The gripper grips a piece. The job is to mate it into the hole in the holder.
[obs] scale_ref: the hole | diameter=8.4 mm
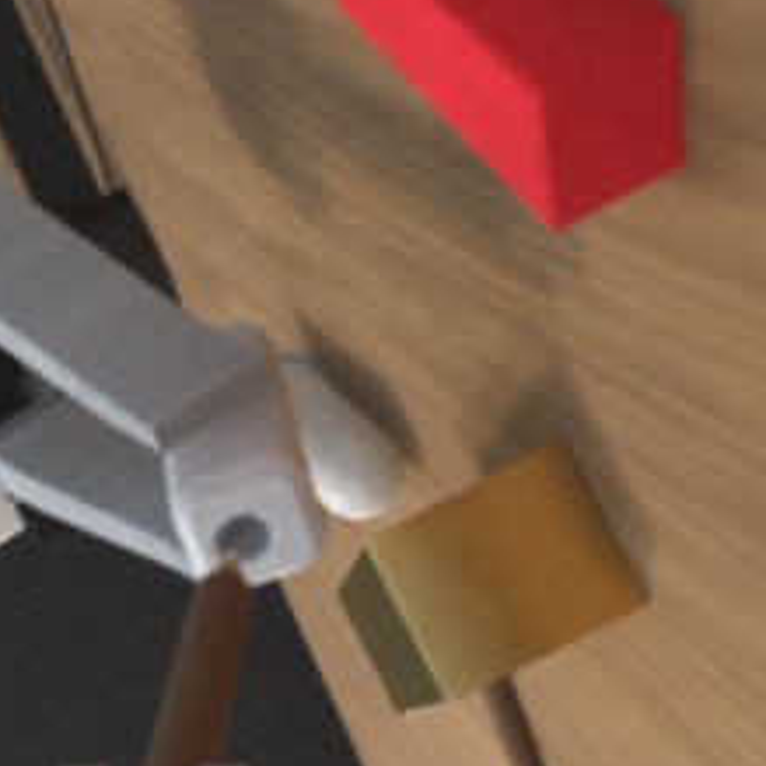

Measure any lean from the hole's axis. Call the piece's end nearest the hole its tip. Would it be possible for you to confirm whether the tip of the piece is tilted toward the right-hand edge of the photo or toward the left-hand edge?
It is tilted toward the right-hand edge.
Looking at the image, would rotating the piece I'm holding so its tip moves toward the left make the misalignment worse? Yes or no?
No
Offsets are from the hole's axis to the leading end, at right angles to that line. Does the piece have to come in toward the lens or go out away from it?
out
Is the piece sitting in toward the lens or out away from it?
in
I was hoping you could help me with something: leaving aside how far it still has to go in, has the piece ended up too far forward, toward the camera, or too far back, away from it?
forward
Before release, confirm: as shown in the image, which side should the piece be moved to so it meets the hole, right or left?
Right
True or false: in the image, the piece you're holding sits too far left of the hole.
True
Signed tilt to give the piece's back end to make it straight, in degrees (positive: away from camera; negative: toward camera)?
+14°
